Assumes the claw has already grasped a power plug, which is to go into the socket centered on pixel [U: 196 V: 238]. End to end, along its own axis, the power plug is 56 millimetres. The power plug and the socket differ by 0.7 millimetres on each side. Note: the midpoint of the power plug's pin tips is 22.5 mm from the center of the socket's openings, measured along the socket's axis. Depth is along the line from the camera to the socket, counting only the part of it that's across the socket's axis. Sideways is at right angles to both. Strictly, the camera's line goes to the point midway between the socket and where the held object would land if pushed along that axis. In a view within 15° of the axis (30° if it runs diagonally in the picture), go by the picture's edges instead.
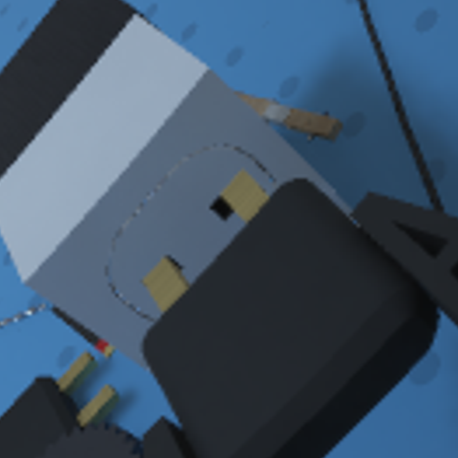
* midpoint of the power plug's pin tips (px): (197, 229)
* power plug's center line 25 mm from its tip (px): (254, 301)
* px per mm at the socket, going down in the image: 4.6
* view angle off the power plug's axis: 39°
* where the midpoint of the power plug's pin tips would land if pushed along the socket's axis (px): (156, 180)
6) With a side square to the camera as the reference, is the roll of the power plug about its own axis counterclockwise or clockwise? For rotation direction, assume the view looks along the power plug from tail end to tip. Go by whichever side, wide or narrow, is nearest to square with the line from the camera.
counterclockwise
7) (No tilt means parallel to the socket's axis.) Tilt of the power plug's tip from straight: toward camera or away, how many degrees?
Toward, 2°
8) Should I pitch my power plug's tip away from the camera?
Yes.
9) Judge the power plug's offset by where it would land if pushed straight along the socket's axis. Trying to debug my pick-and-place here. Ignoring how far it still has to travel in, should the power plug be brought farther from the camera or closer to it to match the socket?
Farther
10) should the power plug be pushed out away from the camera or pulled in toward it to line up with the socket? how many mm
pushed out away from the camera, 18.5 mm
